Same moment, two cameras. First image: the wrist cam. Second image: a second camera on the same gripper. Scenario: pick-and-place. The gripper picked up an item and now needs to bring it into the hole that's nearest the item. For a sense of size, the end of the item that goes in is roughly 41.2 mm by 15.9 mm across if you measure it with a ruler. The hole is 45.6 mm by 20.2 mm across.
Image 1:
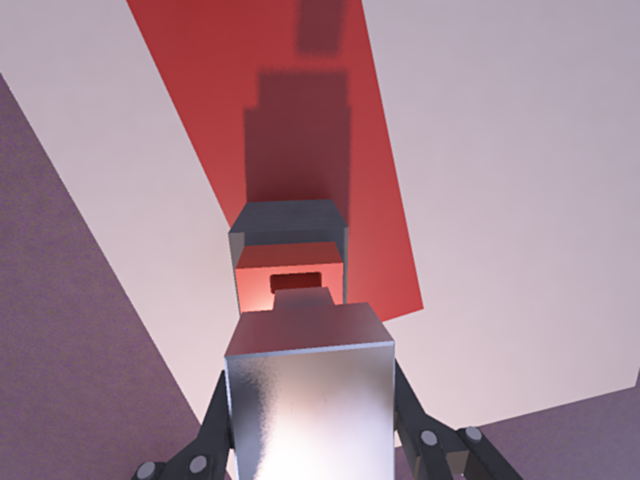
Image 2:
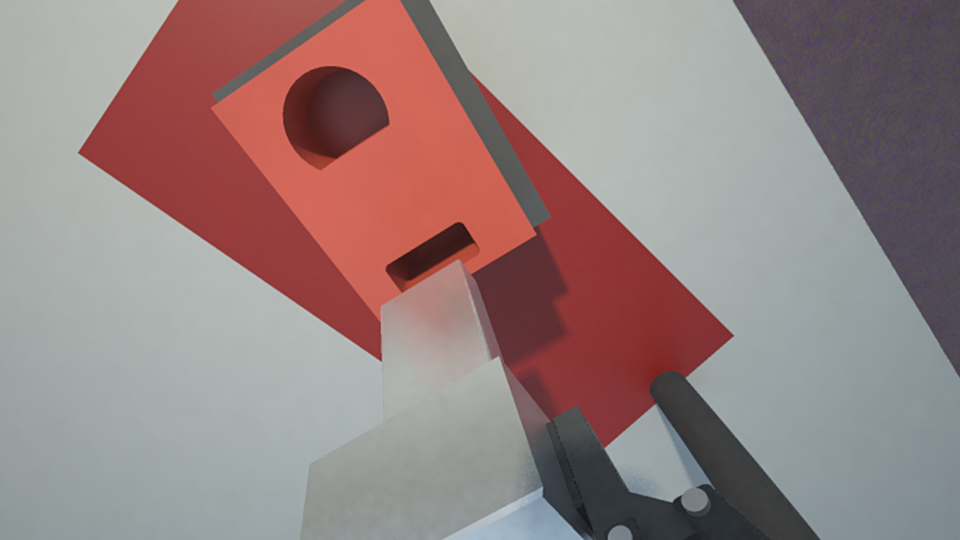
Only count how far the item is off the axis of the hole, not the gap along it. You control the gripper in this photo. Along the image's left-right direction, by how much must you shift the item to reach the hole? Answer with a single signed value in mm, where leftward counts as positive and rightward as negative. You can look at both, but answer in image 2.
-1.7 mm

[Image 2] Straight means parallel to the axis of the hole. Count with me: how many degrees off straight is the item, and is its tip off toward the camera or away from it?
10 degrees, toward the camera.

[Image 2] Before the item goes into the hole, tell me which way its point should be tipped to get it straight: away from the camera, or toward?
Away

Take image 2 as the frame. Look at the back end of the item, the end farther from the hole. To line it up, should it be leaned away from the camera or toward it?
Toward it

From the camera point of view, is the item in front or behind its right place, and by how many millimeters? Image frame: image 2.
Behind, 5.5 mm

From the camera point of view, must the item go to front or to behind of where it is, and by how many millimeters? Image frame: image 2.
To front, 5.5 mm

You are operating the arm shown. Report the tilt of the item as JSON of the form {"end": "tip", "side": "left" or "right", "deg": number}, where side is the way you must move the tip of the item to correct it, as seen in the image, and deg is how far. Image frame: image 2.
{"end": "tip", "side": "right", "deg": 6}

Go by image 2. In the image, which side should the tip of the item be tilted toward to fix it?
Right
